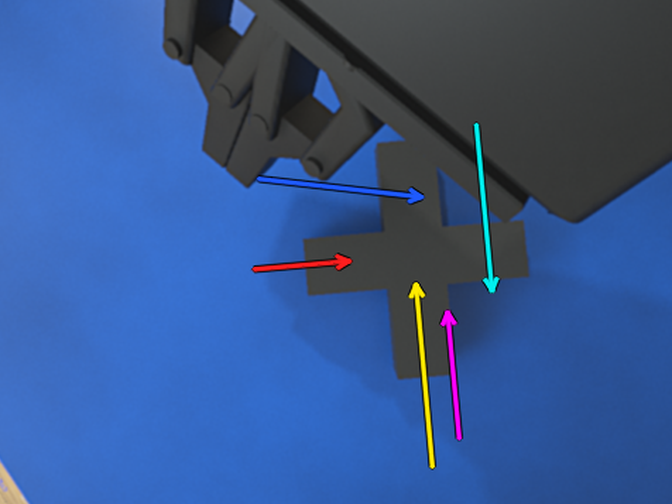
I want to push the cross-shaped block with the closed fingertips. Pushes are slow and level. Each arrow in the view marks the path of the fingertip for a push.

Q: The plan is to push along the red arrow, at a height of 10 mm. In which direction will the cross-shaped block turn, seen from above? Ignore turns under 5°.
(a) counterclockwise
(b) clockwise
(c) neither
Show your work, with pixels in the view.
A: The push goes from [254, 269] to [348, 261].
In the view, it goes mostly right.
The center of mass is at [412, 257].
The push's line passes through the center of mass.
Pushing right, through the center of mass, slides it with almost no turn.
Answer: c
